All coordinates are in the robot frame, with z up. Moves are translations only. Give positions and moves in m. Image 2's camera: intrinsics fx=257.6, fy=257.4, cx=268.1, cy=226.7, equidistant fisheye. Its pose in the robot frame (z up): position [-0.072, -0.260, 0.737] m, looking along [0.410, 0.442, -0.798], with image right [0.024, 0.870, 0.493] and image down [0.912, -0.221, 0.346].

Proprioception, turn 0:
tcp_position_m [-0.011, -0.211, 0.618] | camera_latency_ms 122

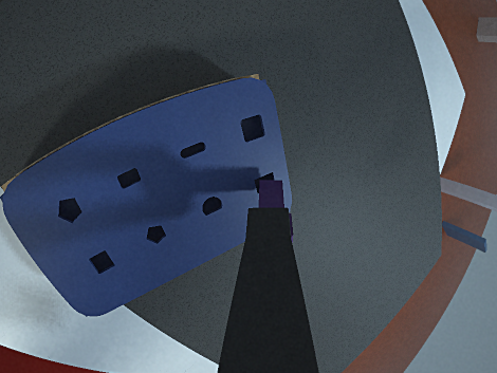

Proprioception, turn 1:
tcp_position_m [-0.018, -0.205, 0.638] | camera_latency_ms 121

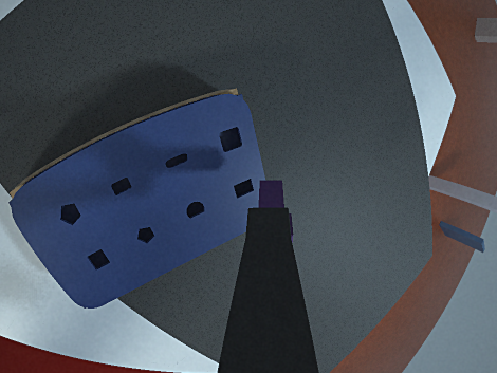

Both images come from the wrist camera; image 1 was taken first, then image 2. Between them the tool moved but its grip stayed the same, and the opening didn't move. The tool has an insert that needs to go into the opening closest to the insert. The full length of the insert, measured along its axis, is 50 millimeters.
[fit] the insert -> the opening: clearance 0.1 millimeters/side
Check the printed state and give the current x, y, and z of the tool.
[-0.018, -0.205, 0.638]

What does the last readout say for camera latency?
121 ms

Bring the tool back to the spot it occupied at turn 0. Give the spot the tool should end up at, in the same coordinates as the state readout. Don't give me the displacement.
[-0.011, -0.211, 0.618]
